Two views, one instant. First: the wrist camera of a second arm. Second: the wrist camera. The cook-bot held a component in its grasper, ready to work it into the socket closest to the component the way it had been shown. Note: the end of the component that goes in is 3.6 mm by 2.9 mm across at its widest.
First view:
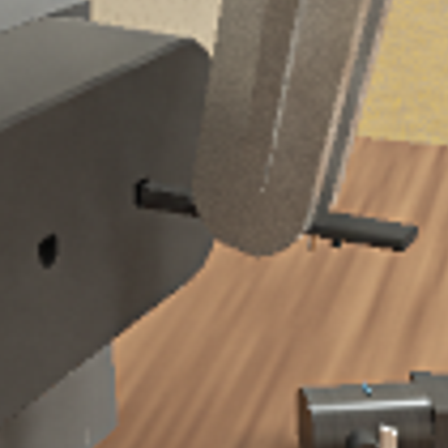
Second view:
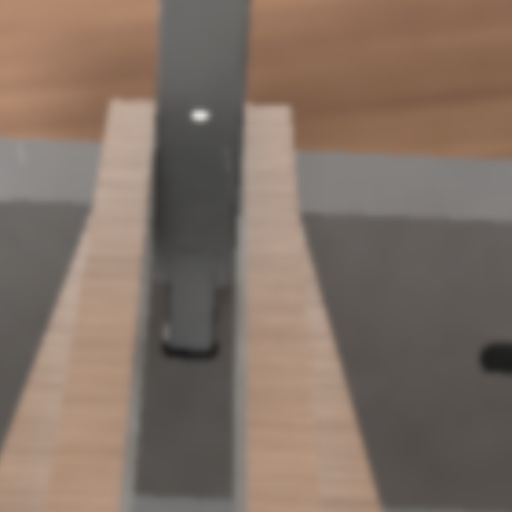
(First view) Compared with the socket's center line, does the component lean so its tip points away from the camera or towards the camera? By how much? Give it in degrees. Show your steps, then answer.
Tip at (147, 192)
30 mm back along its center line: (386, 234)
If it were straight, that would be at (386, 233)
The difference has a component of 0.1 px away from the camera
At about 2.44 px/mm, that's 0.1 / 2.44 = 0.0 mm
Its back end leans asin(0.0 / 30) = 0° that way
So: 0 degrees
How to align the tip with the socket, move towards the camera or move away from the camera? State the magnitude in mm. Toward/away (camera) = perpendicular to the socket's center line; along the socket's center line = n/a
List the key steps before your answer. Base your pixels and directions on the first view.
The first view: tip at (147, 192), socket at (141, 191)
The second view: tip at (190, 338), socket at (190, 346)
Let g be the gap along the axis, d the offset away from the first view's camera, and s the offset downward in the first view
s ≈ 0.1 mm
In the first view it looks 0.7 mm out along the axis: 0.91 g + 0.42 d = 0.7
In the second view it looks 0.0 mm across the axis (right is positive): -0.94 d + 0.33 s = 0.0
Solving: g = 0.8 mm, d = 0.0 mm
So: 0.0 mm
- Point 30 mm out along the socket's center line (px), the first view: (380, 232)
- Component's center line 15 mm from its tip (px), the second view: (197, 177)
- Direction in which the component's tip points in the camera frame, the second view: [-0.02, 0.78, 0.63]
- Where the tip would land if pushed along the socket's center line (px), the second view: (190, 346)
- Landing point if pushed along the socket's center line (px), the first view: (141, 191)
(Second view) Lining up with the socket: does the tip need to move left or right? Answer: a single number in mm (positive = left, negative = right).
0.0
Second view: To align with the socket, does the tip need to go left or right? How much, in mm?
0.0 mm
